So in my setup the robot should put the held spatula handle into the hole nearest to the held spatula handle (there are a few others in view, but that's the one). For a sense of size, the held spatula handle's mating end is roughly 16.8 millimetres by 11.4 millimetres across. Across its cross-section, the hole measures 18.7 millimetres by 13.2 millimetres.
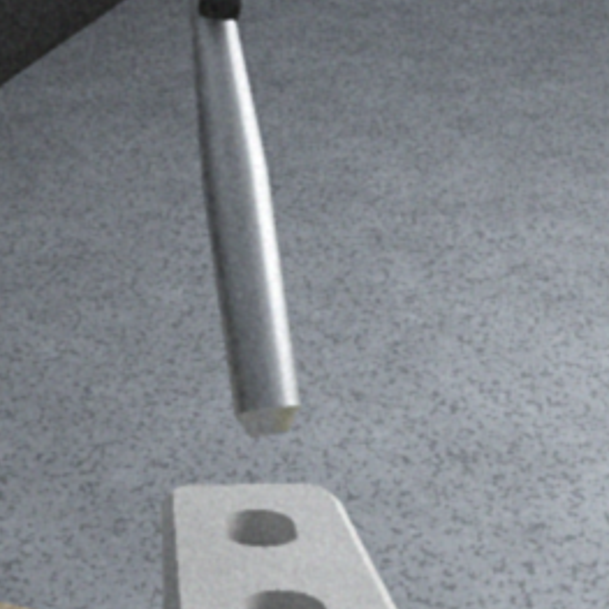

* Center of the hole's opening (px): [259, 527]
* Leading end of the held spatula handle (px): [270, 434]
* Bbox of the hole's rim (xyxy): [222, 509, 298, 546]
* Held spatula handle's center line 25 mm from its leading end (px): [250, 296]
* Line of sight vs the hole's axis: 69 degrees
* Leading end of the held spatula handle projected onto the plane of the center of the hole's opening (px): [267, 513]
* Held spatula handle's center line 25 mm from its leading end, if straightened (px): [274, 293]
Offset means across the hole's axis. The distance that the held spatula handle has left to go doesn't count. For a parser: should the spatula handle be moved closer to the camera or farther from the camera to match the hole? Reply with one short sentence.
It should be moved closer to the camera.
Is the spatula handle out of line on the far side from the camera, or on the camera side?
On the far side from the camera, 7.1 mm.
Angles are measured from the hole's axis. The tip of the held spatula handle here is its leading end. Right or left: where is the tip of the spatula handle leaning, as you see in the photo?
right
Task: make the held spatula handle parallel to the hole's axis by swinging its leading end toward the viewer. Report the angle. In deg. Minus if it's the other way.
-19
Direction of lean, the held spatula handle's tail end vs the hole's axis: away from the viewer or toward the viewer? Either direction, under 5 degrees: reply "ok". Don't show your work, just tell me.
Away
